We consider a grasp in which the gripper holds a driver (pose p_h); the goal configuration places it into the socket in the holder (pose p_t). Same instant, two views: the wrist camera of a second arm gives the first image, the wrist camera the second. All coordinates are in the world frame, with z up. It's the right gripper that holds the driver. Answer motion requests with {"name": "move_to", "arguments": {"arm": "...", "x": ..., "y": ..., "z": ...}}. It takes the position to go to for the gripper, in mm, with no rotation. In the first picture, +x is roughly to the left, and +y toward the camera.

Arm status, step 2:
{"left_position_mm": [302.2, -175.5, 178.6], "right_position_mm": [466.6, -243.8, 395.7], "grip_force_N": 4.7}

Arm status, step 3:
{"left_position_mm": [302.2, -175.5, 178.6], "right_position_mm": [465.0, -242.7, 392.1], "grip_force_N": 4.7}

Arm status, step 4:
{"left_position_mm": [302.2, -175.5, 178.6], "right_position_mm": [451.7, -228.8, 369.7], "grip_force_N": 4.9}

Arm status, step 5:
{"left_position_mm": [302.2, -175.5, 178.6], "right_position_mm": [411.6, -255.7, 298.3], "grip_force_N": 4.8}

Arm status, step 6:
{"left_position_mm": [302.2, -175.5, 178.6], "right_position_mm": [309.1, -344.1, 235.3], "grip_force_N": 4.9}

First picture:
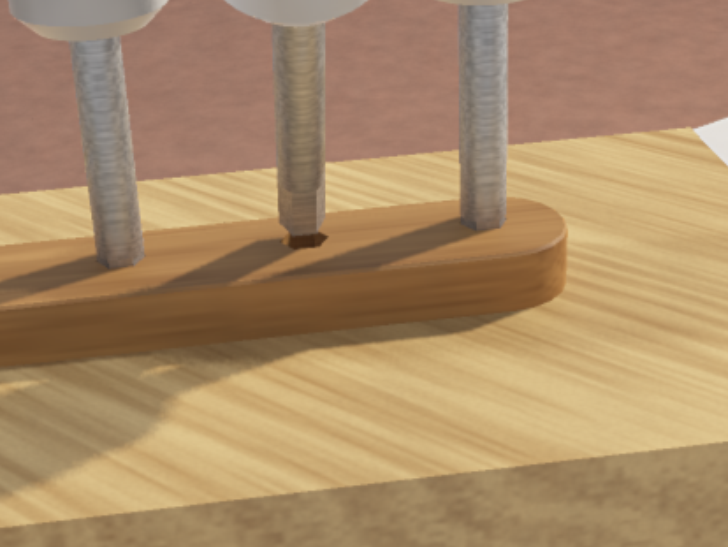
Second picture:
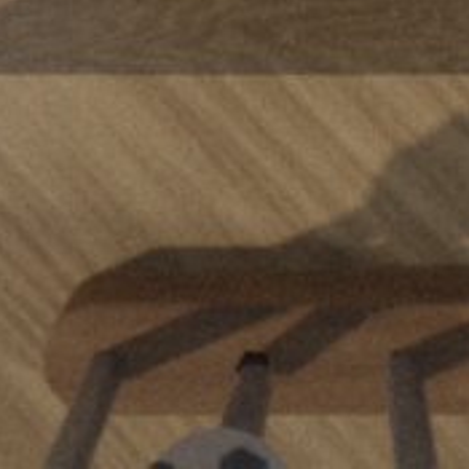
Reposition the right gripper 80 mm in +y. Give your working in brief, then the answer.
Now at [309.1, -344.1, 235.3]
Move by [0.0, 80.0, 0.0]
x: 309.1 + 0.0 = 309.1
y: -344.1 + 80.0 = -264.1
z: 235.3 + 0.0 = 235.3
So: {"name": "move_to", "arguments": {"arm": "right", "x": 309.1, "y": -264.1, "z": 235.3}}
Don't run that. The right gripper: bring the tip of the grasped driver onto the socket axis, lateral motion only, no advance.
{"name": "move_to", "arguments": {"arm": "right", "x": 308.8, "y": -343.3, "z": 235.3}}
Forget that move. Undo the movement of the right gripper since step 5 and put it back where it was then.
{"name": "move_to", "arguments": {"arm": "right", "x": 411.6, "y": -255.7, "z": 298.3}}
